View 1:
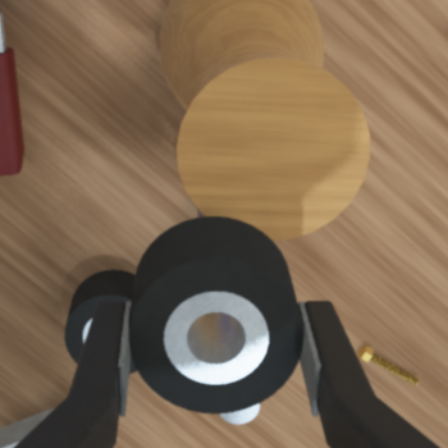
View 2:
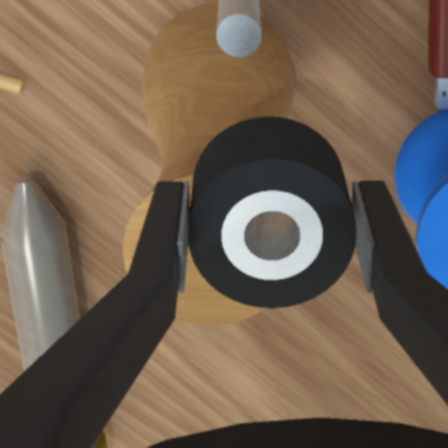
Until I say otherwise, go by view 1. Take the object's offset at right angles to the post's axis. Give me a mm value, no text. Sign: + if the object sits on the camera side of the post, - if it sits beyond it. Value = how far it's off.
30.7
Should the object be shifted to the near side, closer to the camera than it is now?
No
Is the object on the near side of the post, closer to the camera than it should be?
Yes
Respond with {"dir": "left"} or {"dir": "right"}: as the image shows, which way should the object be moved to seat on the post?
{"dir": "right"}
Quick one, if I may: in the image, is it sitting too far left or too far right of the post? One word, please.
left
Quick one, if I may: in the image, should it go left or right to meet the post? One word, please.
right
